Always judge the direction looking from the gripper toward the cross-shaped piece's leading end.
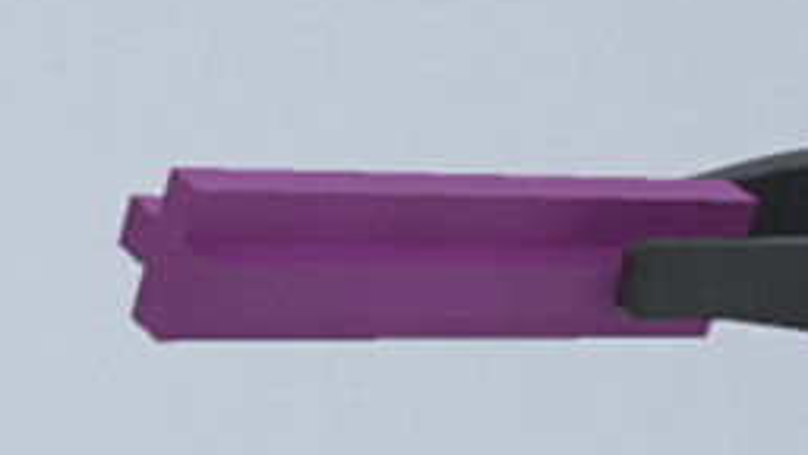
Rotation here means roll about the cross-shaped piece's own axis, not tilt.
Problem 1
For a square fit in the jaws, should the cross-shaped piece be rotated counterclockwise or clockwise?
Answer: clockwise

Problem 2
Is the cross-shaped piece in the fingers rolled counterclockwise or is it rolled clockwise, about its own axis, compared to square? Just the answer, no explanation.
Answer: counterclockwise

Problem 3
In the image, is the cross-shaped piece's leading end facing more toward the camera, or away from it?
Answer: toward
